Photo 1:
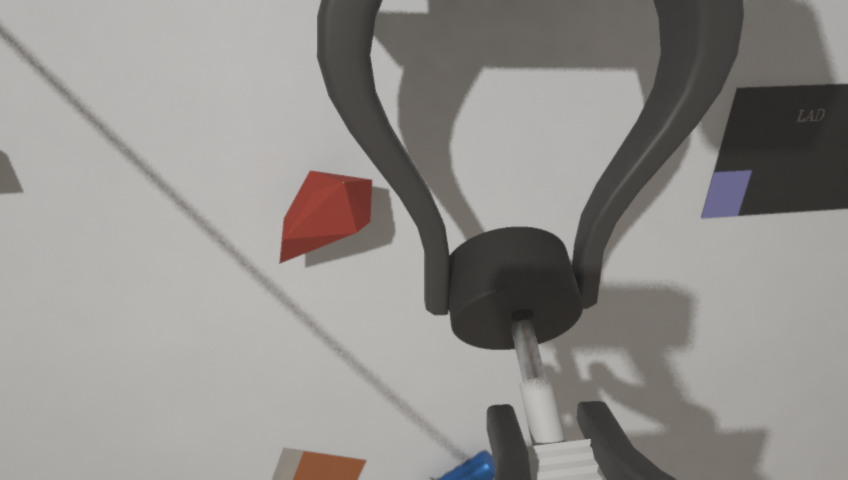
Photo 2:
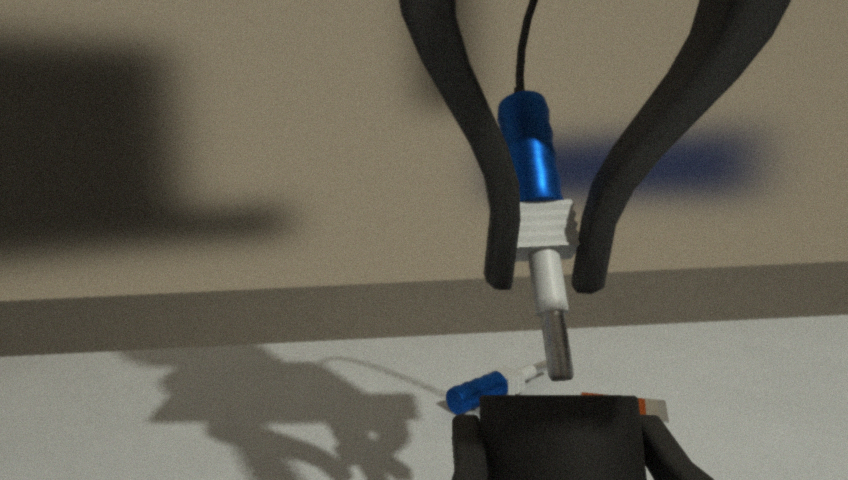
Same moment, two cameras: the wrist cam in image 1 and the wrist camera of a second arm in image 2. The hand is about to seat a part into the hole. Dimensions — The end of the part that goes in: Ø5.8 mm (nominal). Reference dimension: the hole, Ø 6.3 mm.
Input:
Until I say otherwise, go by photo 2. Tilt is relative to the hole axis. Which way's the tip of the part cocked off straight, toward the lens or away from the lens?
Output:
Toward

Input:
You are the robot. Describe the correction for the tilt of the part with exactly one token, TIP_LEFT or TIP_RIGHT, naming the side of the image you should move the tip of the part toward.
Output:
TIP_LEFT

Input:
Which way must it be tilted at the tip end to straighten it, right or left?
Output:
left

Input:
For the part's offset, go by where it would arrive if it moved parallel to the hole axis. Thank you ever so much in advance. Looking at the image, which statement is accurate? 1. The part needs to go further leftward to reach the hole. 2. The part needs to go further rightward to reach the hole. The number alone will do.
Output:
1

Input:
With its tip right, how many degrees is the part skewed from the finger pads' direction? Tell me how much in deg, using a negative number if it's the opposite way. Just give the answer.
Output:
5

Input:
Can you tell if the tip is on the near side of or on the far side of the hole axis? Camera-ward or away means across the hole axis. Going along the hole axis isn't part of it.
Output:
Near side

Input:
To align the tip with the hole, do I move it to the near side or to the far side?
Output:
Far side
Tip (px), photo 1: [521, 323]
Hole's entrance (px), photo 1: [522, 315]
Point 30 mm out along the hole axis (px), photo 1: [546, 427]
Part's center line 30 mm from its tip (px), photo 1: [548, 443]
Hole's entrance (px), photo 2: [555, 395]
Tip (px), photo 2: [561, 379]
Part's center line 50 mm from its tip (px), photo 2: [533, 186]
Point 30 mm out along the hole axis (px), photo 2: [547, 268]
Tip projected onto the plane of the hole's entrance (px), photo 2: [562, 395]
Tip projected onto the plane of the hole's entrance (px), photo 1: [518, 312]

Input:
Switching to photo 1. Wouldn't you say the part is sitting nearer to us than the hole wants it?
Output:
Yes

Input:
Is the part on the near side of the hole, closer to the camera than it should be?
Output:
Yes
